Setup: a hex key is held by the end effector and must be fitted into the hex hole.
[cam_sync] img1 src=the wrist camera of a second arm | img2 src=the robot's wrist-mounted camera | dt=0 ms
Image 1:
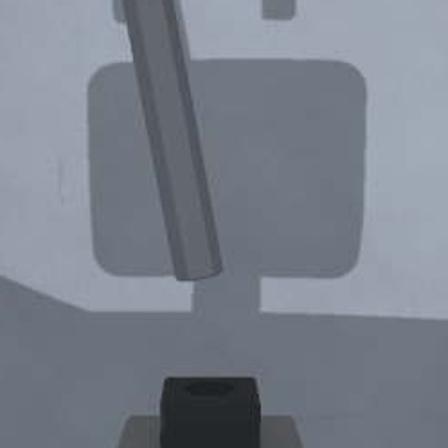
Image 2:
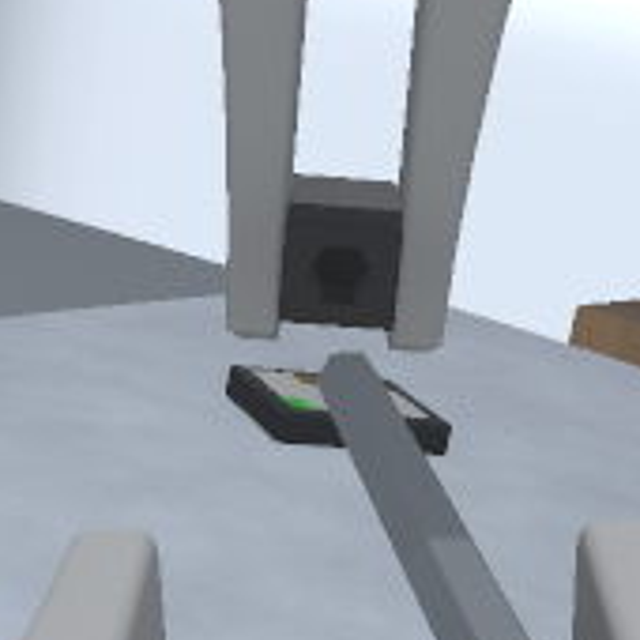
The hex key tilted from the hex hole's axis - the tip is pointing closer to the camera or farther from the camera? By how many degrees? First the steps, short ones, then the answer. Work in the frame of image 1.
If it were straight, the hex key would be seen about 81° from end-on
It's seen about 82° from end-on
Its back end leans 82 - 81 = 1° farther from the camera, so its tip points closer to the camera
So: 1° closer

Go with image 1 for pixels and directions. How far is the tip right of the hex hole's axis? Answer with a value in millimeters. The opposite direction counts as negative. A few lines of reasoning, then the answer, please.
Tip at (199, 277), hex hole at (210, 388)
Gap along the axis ≈ 12.2 mm
Pushed straight in, it lands at (200, 373)
Its miss has a component of 9.9 px left
Scale that way ≈ 8.21 px/mm
Offset = 9.9 / 8.21 = 1.2 mm
So: -1.2

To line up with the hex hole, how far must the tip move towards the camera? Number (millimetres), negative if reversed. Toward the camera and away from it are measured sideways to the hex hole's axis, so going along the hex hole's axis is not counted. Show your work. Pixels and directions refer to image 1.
Image 1: tip at (199, 277), hex hole at (210, 388)
Image 2: tip at (346, 377), hex hole at (340, 275)
Let g be the gap along the axis, d the offset away from image 1's camera, and s the offset to the right in image 1
s ≈ -1.2 mm
In image 1 it looks 13.6 mm out along the axis: 0.96 g + 0.29 d = 13.6
In image 2 it looks 9.3 mm out along the axis: 0.24 g + 0.97 d - 0.05 s = 9.3
Solving: g = 12.2 mm, d = 6.5 mm
So: 6.5

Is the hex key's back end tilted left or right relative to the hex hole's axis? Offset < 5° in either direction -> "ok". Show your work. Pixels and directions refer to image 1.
Tip at (199, 277)
30 mm back along its center line: (154, 36)
If it were straight, that would be at (199, 31)
The difference has a component of 45.5 px left
At about 8.58 px/mm, that's 45.5 / 8.58 = 5.3 mm
Its back end leans asin(5.3 / 30) = 10° that way, so its tip points right
So: left
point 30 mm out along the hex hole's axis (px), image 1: (210, 130)
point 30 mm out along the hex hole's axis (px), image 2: (337, 365)
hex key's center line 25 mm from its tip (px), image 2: (401, 483)
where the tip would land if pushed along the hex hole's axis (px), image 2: (347, 340)

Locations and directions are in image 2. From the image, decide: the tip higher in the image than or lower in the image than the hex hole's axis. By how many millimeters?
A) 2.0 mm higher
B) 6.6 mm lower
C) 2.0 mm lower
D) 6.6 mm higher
B
